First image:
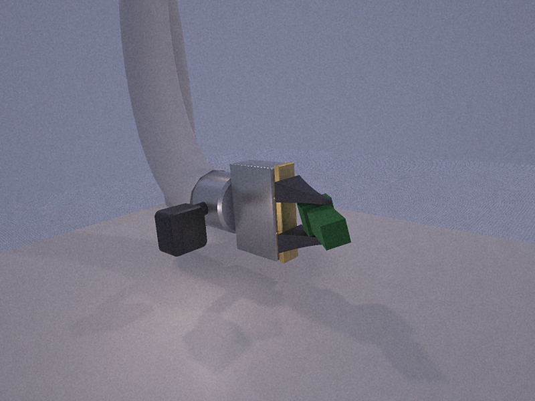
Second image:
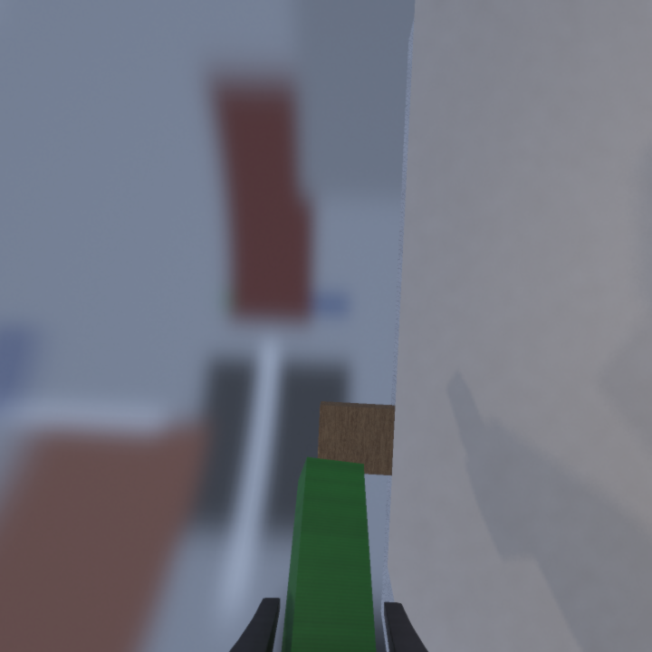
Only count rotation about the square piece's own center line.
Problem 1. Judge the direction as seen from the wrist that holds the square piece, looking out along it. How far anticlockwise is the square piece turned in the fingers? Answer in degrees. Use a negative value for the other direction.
-13
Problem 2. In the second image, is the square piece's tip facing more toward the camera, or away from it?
away
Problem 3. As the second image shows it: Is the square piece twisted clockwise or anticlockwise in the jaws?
clockwise
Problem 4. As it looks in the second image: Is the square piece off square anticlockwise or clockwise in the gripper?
clockwise
